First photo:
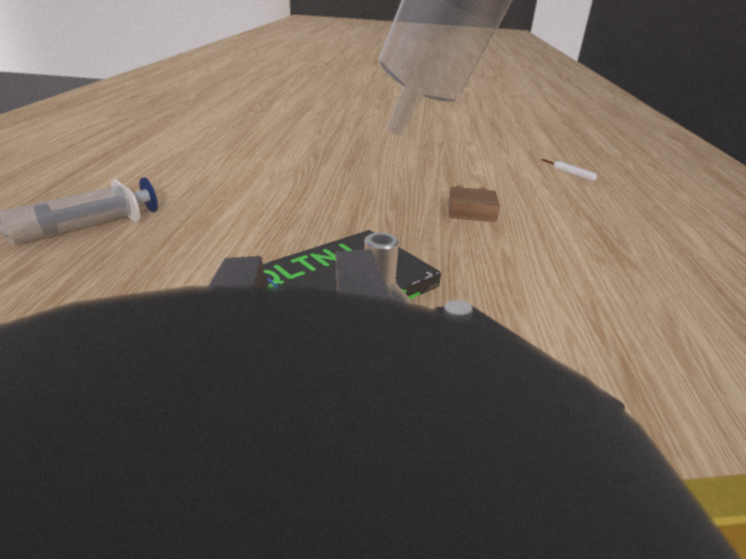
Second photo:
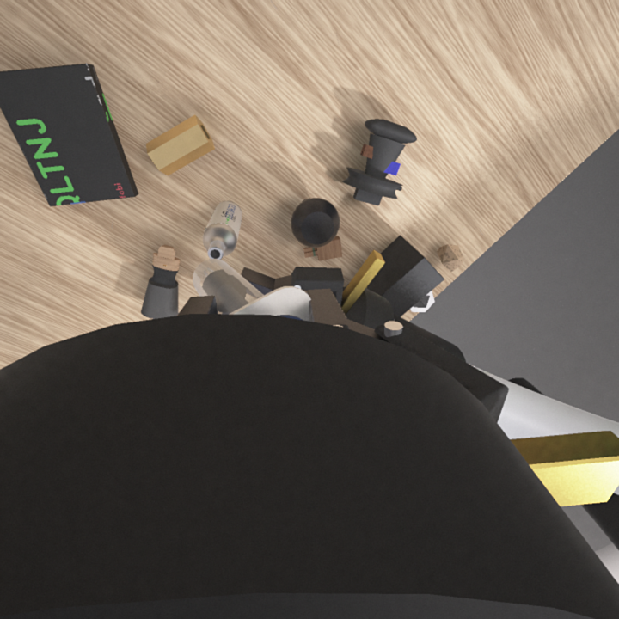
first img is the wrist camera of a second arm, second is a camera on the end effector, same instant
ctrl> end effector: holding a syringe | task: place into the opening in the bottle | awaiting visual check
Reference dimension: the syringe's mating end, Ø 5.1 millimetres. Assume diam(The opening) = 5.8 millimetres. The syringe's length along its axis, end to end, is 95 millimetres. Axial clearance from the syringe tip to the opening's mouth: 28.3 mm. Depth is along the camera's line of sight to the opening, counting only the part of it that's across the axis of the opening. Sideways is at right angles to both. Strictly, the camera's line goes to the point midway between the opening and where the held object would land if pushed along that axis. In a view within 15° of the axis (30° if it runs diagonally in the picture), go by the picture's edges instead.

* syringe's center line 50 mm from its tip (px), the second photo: (235, 303)
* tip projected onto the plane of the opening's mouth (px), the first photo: (387, 238)
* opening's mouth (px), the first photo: (381, 239)
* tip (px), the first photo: (395, 130)
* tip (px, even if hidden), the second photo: (207, 271)
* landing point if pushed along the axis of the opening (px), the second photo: (214, 251)
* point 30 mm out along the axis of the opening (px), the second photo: (207, 276)
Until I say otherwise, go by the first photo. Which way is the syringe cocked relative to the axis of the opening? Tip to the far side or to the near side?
far side
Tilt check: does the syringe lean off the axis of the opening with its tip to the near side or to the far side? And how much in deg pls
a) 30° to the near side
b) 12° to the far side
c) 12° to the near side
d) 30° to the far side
b
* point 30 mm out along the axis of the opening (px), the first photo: (389, 123)
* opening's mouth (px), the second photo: (215, 254)
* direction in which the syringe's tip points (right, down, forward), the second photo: [-0.46, -0.34, 0.82]
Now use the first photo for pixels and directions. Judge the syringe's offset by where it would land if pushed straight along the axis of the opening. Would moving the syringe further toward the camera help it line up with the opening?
Yes
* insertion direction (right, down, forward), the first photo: [-0.05, 0.85, 0.53]
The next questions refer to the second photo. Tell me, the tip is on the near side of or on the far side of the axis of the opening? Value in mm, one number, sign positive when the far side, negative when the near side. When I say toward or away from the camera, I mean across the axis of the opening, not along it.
-1.6
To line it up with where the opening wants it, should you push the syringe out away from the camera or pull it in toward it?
Push out
